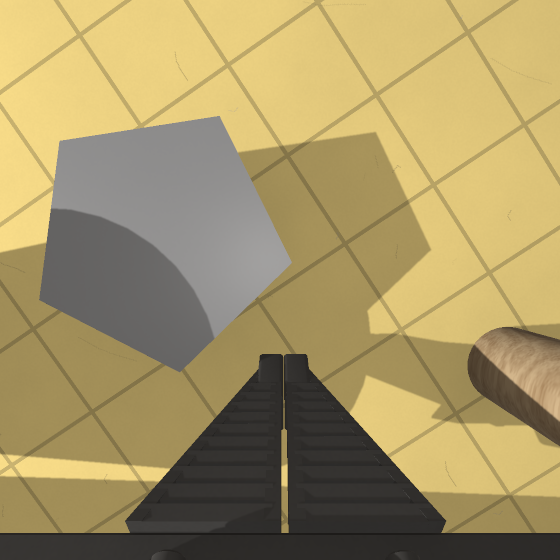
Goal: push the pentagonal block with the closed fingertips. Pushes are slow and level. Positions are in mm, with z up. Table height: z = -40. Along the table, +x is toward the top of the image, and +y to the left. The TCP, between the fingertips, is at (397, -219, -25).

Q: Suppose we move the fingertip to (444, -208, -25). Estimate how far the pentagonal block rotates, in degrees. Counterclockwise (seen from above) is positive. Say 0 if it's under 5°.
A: 34

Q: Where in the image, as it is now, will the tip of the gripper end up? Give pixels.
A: (248, 217)

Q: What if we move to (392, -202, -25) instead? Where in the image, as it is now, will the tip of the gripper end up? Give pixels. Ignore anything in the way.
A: (229, 387)
